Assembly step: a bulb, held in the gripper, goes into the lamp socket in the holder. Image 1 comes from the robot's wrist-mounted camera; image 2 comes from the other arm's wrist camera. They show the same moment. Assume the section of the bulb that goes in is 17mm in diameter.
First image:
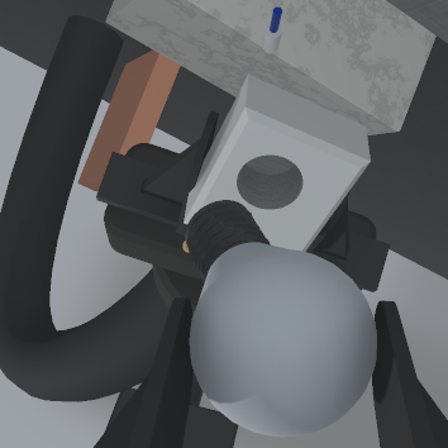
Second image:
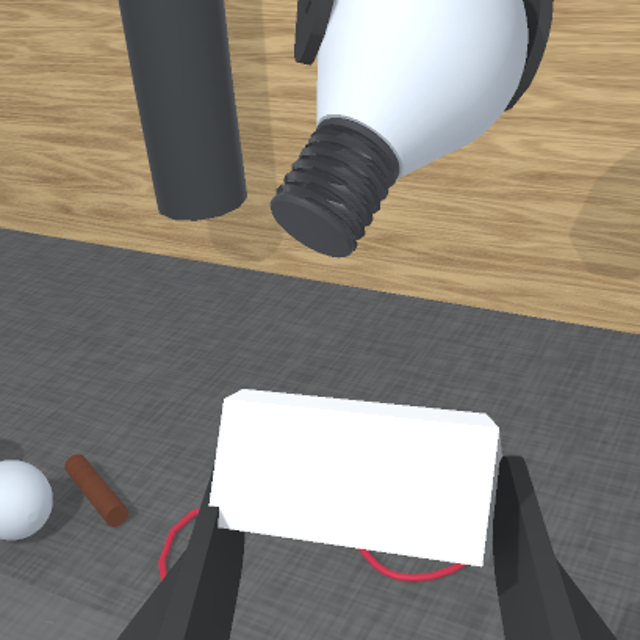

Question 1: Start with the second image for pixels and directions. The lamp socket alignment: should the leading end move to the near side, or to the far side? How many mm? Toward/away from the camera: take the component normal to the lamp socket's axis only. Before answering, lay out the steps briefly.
The second image: leading end at (309, 230), lamp socket at (366, 420)
The first image: leading end at (217, 228), lamp socket at (269, 183)
Let g be the gap along the axis, d the offset away from the second image's camera, and s the offset to the right in the second image
s ≈ -13.3 mm
In the second image it looks 30.8 mm out along the axis: 0.99 g - 0.1 d = 30.8
In the first image it looks 10.7 mm out along the axis: 0.58 g - 0.8 d + 0.17 s = 10.7
Solving: g = 31.8 mm, d = 6.9 mm
=> Near side, 6.9 mm
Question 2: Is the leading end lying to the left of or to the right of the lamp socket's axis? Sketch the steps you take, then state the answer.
Leading end at (309, 230), lamp socket at (366, 420)
Gap along the axis ≈ 31.6 mm
Pushed straight in, it lands at (284, 413)
Its miss has a component of 81.6 px left
Scale that way ≈ 6.12 px/mm
Offset = 81.6 / 6.12 = 13.3 mm
=> Left
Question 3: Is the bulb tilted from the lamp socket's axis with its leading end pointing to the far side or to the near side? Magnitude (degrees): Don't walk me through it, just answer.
Near side, 6 deg
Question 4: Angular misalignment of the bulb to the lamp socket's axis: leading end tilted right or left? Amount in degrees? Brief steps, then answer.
Leading end at (309, 230)
30 mm back along its center line: (396, 88)
If it were straight, that would be at (333, 59)
The difference has a component of 66.9 px right
At about 5.79 px/mm, that's 66.9 / 5.79 = 11.6 mm
Its rear end leans asin(11.6 / 30) = 23° that way, so its leading end points left
=> Left, 23 deg
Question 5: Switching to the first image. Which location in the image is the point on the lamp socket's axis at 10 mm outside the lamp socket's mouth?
(268, 205)
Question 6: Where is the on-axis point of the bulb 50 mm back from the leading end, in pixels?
(306, 386)
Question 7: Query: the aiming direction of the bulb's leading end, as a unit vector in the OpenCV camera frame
[-0.31, -0.64, 0.70]
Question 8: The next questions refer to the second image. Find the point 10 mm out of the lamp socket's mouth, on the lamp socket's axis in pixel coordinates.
(374, 358)
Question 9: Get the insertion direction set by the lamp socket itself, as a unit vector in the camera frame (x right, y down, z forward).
[-0.14, 0.99, -0.05]
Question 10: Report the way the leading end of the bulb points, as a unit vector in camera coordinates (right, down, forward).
[-0.51, 0.85, -0.13]
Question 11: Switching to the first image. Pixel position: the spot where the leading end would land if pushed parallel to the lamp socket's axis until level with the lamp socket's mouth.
(226, 153)
